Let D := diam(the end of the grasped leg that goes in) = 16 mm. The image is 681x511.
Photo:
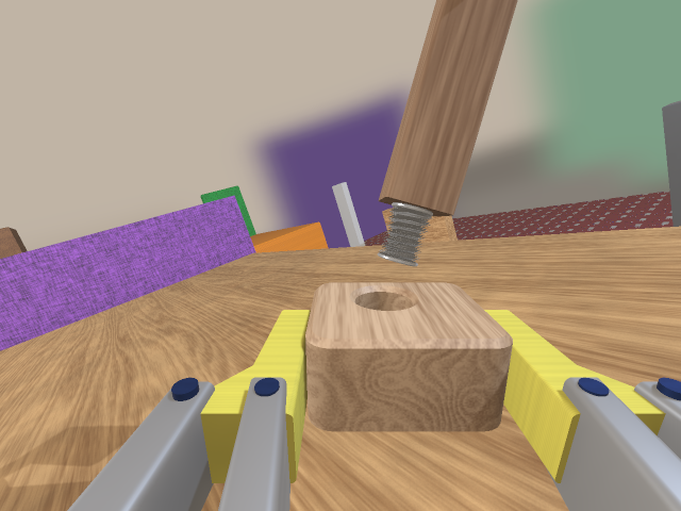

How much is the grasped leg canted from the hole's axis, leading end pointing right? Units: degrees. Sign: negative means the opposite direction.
-13.6

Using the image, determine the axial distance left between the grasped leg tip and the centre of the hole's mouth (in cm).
0.5 cm

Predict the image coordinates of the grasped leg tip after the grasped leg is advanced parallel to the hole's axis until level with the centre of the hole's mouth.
(396, 273)

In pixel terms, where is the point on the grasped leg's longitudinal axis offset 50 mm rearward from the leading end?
(436, 126)

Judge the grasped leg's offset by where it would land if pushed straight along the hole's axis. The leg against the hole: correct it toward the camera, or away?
toward the camera

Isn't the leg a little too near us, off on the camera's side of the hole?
No

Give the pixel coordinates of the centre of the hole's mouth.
(383, 296)

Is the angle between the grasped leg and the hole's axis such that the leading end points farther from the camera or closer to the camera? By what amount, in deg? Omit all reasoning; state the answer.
closer, 11.0°

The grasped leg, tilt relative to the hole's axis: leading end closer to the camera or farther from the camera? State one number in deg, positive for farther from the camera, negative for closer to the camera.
-11.0

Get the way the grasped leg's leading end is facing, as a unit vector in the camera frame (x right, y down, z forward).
[-0.26, 0.96, 0.10]

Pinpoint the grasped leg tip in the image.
(396, 261)

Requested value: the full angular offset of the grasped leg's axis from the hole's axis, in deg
17.4°
